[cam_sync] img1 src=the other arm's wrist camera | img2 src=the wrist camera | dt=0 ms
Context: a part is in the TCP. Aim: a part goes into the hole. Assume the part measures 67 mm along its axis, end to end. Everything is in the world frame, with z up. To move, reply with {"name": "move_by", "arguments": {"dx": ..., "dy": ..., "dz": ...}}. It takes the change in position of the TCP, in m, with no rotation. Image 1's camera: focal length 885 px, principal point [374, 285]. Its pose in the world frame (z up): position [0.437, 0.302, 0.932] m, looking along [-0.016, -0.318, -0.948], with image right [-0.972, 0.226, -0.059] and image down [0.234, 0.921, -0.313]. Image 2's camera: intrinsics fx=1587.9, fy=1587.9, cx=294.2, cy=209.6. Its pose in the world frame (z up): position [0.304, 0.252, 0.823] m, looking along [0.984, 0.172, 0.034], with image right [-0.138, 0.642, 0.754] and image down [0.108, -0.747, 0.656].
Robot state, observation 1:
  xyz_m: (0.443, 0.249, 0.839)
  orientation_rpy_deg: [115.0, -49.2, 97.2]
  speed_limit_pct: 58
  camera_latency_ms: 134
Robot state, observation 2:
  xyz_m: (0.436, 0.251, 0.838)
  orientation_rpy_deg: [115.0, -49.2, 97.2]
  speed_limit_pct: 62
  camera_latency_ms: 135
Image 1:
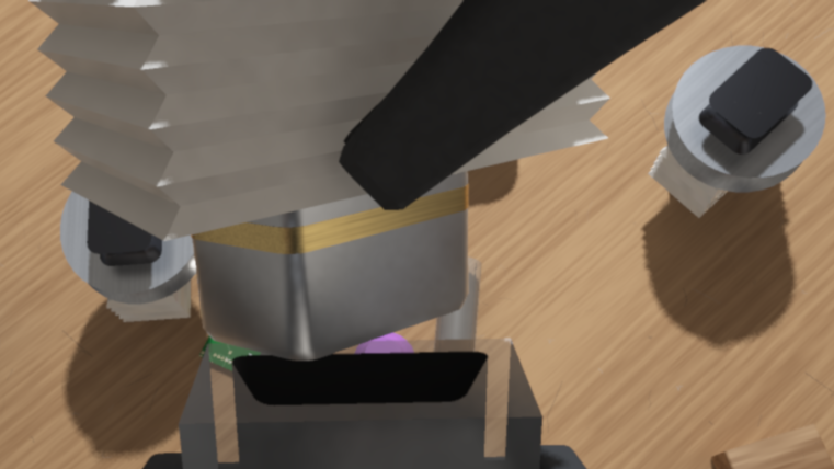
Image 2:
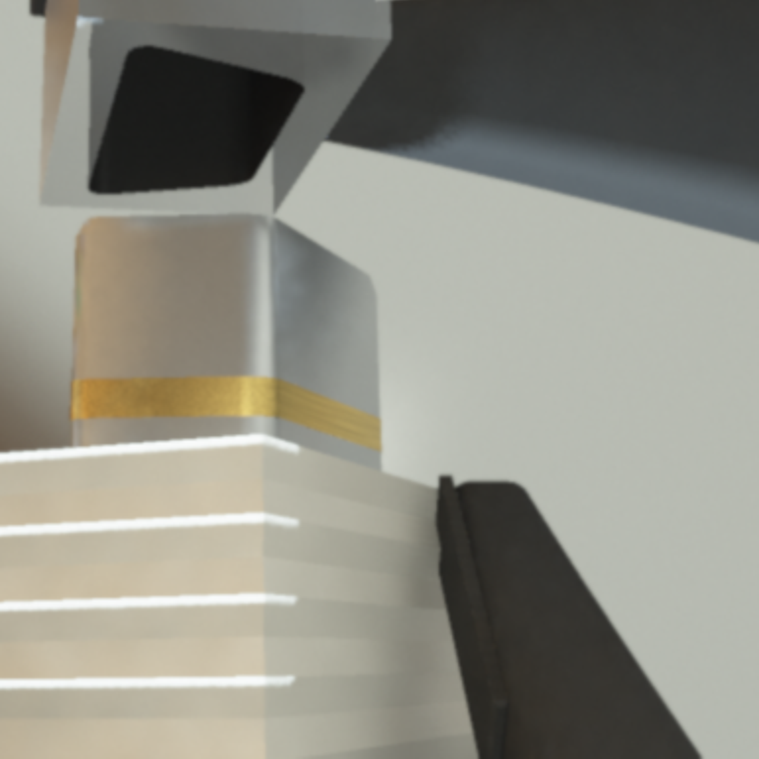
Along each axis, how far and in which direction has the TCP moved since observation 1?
(-0.007, 0.002, -0.001)
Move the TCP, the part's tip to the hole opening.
{"name": "move_by", "arguments": {"dx": 0.002, "dy": 0.005, "dz": -0.011}}
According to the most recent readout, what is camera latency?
135 ms
